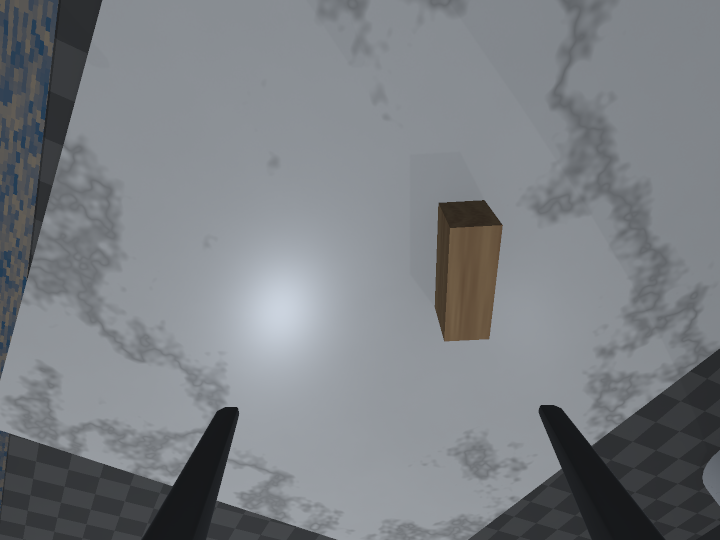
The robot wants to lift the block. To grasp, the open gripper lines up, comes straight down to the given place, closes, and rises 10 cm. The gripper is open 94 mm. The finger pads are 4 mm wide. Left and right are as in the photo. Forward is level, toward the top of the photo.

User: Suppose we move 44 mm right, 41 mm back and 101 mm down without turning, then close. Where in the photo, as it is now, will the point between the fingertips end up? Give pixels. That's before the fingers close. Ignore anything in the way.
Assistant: [452, 321]

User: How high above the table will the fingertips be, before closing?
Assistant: 9 mm

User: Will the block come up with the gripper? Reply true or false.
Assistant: false
